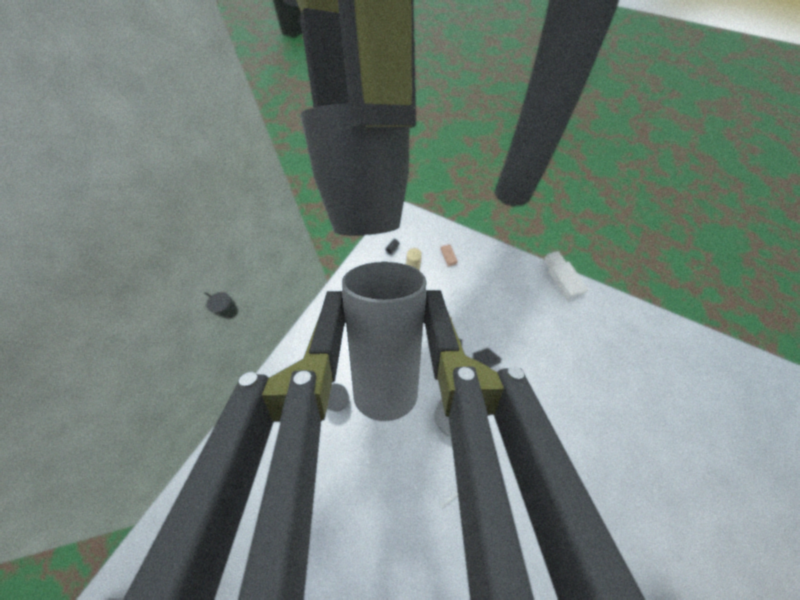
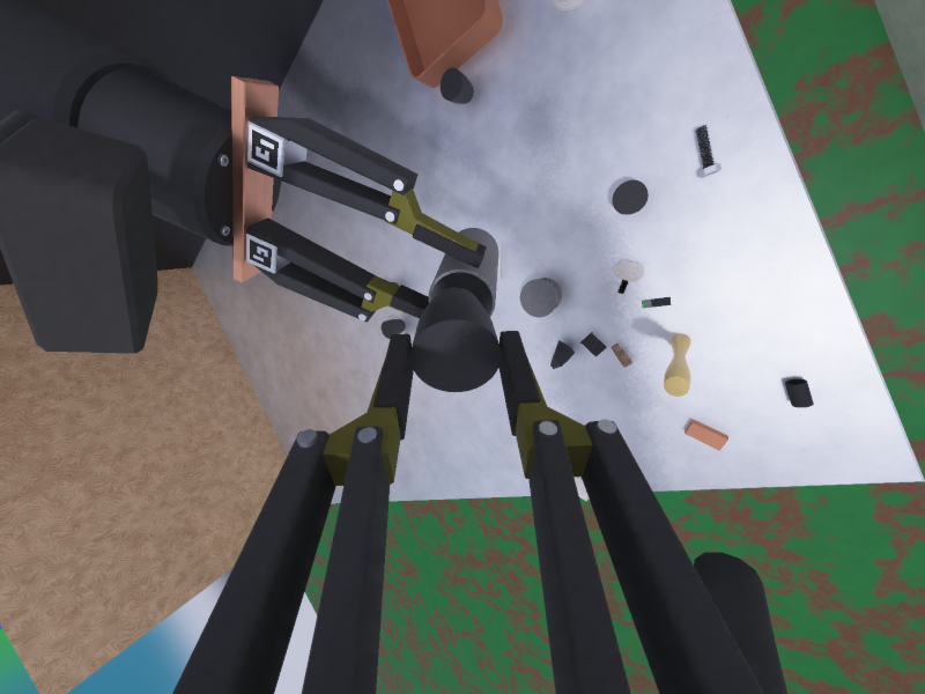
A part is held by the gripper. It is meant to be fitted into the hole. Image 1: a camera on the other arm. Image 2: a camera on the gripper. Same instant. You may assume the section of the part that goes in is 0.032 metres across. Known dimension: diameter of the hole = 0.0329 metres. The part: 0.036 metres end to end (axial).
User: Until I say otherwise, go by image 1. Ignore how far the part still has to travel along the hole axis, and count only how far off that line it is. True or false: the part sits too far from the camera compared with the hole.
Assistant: False
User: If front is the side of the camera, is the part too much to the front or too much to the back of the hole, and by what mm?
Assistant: Too much to the front, 2.9 mm.
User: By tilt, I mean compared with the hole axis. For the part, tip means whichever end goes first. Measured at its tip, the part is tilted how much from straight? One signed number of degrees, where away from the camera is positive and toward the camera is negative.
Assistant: -8°
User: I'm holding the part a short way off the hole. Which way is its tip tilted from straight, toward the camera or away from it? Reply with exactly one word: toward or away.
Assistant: toward
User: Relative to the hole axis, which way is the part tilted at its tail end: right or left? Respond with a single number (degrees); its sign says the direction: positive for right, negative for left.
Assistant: -3
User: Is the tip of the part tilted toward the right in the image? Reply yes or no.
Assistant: yes
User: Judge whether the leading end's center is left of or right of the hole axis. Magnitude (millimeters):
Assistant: Left, 6.2 mm
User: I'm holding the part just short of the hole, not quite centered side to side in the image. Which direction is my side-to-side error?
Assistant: Leftward.
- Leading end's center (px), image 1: [367, 228]
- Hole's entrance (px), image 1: [384, 278]
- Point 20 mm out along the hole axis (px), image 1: [383, 232]
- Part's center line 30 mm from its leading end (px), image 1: [358, 134]
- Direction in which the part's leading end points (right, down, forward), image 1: [0.05, 0.91, 0.42]
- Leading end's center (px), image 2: [454, 311]
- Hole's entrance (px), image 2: [461, 301]
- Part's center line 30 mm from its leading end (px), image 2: [455, 350]
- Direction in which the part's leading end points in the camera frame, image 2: [-0.03, -0.58, 0.81]
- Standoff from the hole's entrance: 22.5 mm
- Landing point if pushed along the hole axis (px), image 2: [460, 289]
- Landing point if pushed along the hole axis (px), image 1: [369, 282]
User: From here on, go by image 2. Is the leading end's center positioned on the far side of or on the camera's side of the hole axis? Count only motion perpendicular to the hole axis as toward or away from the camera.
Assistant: Camera's side
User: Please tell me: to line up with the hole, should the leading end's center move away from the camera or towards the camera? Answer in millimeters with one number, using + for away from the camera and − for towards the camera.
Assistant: 6.5
